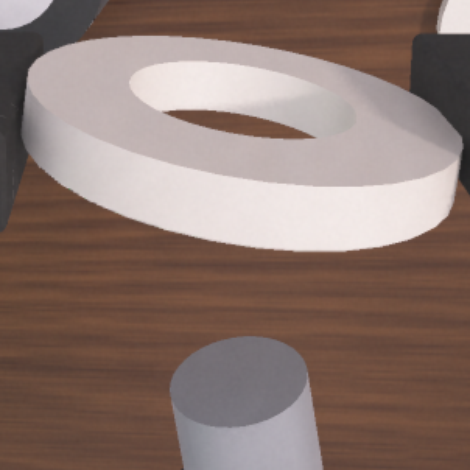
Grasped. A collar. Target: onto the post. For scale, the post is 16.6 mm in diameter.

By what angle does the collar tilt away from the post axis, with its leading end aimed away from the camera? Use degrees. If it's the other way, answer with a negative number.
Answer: -2
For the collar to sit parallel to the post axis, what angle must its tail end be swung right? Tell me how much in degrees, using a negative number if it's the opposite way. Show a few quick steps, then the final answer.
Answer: Leading end at [234, 149]
10 mm back along its center line: [247, 63]
If it were straight, that would be at [220, 64]
The difference has a component of 26.7 px right
At about 9.01 px/mm, that's 26.7 / 9.01 = 3.0 mm
Its tail end leans asin(3.0 / 10) = 17° that way, so its leading end points left
So: -17
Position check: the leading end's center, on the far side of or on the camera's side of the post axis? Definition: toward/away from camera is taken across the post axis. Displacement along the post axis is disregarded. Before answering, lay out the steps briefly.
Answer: Leading end at [234, 149], post at [238, 378]
Gap along the axis ≈ 29.6 mm
Pushed straight on, it lands at [273, 386]
Its miss has a component of 13.1 px towards the camera
Scale that way ≈ 5.46 px/mm
Offset = 13.1 / 5.46 = 2.4 mm
So: Camera's side
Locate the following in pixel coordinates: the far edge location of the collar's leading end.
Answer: [219, 84]
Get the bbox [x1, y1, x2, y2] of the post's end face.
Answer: [170, 336, 307, 427]
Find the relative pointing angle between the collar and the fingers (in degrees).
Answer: 93°
